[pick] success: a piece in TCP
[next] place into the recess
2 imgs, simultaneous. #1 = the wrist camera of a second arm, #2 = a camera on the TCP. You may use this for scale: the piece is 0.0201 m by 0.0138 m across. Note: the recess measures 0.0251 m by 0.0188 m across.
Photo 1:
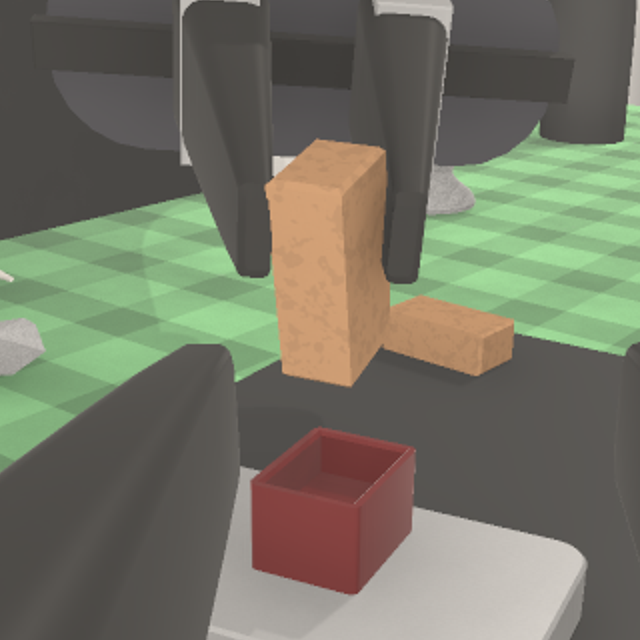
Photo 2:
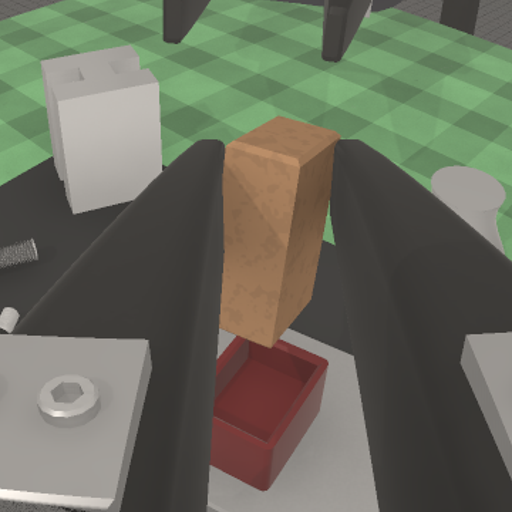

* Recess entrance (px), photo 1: (335, 464)
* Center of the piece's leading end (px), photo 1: (338, 356)
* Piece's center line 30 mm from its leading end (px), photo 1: (329, 211)
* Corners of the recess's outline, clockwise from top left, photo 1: (263, 480), (321, 432), (403, 449), (351, 501)
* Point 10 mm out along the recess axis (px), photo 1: (336, 418)
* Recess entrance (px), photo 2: (257, 383)
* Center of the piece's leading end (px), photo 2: (261, 314)
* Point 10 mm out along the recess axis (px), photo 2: (259, 355)
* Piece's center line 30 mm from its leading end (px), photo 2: (280, 181)
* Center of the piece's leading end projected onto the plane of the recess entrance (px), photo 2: (256, 383)
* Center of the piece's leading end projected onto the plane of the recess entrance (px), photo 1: (336, 464)

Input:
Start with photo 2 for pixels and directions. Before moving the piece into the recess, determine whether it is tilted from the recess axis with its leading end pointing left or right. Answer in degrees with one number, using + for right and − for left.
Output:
-4

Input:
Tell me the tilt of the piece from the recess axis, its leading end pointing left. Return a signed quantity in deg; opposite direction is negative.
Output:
4

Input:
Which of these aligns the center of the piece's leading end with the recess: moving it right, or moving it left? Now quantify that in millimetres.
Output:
Right, 0.2 mm

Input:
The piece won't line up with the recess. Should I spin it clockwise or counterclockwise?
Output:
Spin it 2° clockwise.

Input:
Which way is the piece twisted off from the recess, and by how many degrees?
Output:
Counterclockwise, 2°

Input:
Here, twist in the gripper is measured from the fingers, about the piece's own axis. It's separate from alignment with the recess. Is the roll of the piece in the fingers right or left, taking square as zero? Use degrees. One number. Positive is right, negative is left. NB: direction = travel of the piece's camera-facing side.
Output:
-26

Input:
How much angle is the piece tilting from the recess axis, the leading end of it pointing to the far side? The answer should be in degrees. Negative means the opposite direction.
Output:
-11

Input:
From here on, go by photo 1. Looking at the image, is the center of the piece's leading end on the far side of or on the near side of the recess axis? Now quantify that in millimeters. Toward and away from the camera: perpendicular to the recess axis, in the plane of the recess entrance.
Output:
0.0 mm
